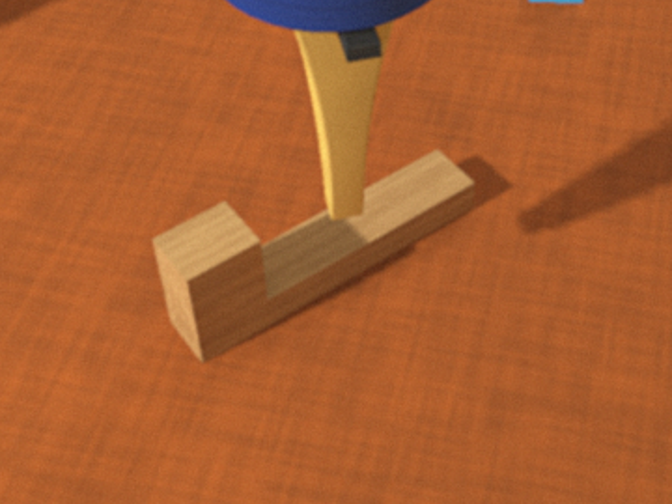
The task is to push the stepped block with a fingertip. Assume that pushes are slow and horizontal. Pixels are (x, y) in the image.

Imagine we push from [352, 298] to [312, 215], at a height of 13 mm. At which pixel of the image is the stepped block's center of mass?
[289, 257]

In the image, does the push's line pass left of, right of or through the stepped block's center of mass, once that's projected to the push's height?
Right of it

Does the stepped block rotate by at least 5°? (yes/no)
yes
